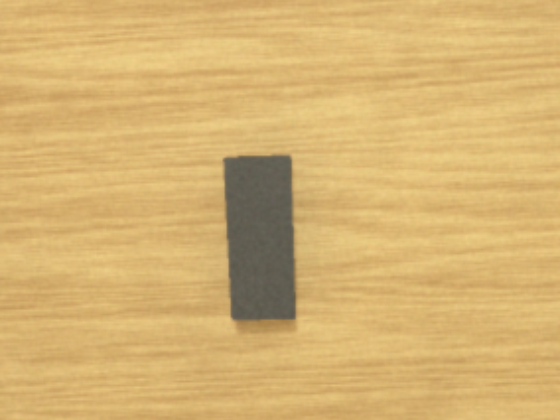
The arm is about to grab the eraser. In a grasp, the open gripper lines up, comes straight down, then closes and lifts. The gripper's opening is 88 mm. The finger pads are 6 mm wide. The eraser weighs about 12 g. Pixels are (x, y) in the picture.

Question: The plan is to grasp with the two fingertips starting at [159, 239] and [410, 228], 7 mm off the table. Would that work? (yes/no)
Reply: yes
